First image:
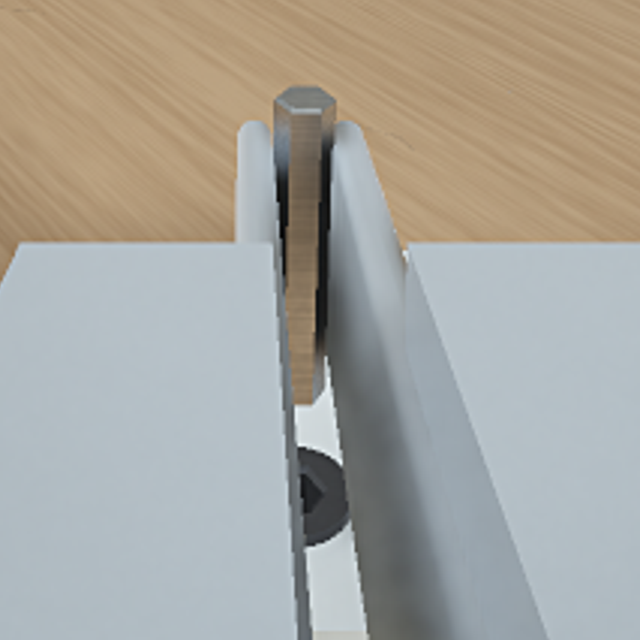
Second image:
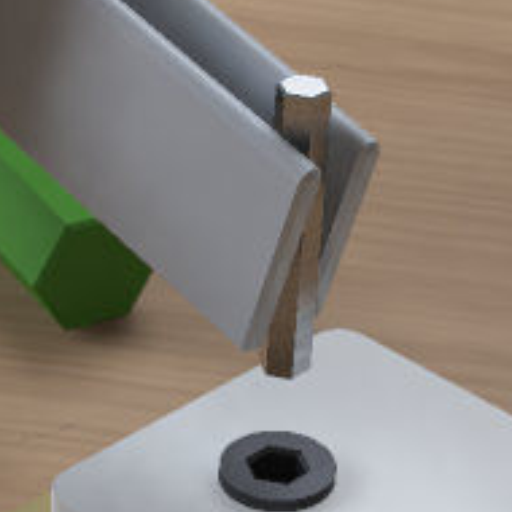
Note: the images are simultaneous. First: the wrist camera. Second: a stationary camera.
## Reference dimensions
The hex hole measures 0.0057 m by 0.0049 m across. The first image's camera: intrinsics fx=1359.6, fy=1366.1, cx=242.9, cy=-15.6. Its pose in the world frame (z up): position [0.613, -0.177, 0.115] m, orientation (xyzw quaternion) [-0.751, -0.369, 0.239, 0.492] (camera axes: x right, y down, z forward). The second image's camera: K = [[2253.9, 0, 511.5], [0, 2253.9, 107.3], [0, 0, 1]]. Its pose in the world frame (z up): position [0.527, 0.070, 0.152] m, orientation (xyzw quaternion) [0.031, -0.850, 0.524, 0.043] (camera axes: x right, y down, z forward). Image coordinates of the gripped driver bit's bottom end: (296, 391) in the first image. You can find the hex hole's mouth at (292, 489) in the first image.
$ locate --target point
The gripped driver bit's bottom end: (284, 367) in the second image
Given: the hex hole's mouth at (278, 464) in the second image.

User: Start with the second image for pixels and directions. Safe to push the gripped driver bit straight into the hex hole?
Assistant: Yes. It's lined up and straight, so guide it straight in.
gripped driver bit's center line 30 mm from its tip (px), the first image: (305, 101)
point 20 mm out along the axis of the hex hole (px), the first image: (296, 316)
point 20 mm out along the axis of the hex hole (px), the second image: (290, 292)
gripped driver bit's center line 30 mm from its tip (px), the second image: (304, 90)
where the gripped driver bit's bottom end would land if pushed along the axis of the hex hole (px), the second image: (276, 465)
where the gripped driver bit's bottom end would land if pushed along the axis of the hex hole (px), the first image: (294, 489)
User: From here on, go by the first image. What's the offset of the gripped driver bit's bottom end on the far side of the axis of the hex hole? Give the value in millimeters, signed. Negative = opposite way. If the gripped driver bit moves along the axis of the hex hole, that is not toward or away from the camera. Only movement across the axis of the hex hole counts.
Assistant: 0.0
